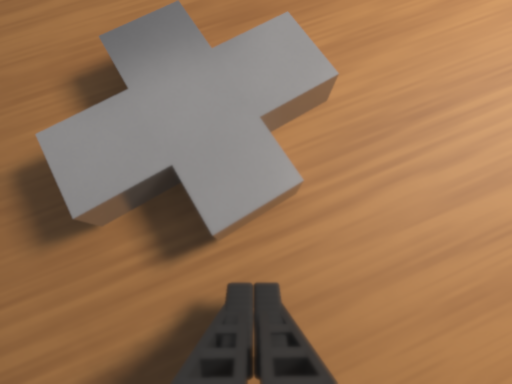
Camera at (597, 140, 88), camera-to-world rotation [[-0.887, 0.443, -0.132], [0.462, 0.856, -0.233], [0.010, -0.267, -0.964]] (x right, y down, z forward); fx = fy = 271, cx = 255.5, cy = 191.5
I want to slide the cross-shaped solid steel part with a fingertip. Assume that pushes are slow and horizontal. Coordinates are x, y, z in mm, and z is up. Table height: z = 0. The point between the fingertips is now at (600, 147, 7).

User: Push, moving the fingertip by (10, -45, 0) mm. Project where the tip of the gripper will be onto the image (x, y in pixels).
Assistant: (157, 175)

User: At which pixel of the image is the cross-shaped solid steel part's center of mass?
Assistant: (197, 115)

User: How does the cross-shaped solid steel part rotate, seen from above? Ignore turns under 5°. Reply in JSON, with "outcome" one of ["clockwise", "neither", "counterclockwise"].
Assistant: {"outcome": "clockwise"}

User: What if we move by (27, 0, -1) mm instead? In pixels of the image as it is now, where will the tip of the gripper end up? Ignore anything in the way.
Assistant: (163, 346)
